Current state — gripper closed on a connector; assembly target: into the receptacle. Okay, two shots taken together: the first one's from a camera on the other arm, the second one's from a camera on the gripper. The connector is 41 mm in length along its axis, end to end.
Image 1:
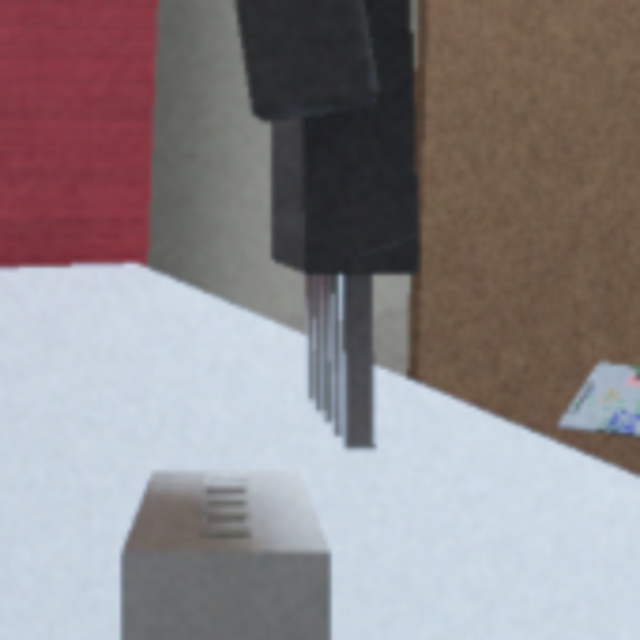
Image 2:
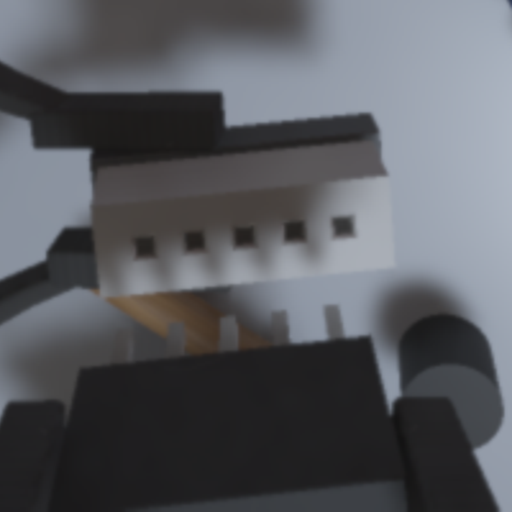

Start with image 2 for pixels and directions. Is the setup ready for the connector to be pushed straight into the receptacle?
Not yet. Tilt the connector's back end 2° right, pivoting on its leading end. Move the connector 3.7 mm right and 10.0 mm towards the camera. Then slide it straight in.

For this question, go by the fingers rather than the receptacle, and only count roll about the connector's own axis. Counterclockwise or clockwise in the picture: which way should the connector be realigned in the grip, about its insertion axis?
clockwise

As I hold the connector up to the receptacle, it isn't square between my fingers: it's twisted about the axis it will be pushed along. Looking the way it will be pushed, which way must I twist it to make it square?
Clockwise
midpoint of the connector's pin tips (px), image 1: (336, 421)
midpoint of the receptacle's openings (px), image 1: (225, 503)
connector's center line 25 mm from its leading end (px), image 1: (332, 140)
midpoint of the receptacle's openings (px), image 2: (244, 237)
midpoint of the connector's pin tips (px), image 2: (228, 323)
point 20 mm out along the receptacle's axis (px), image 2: (252, 307)
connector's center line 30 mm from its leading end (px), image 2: (229, 463)
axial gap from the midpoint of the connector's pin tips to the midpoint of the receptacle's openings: 7.5 mm
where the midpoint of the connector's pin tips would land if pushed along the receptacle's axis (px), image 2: (226, 297)
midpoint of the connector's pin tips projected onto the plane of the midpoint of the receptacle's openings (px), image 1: (338, 509)

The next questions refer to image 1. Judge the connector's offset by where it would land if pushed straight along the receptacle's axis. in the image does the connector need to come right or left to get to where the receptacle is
left

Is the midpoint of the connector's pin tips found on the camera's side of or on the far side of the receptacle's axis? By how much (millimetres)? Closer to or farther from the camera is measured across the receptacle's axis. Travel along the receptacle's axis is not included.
camera's side, 3.4 mm

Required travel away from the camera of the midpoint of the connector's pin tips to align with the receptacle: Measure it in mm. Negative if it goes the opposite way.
3.4
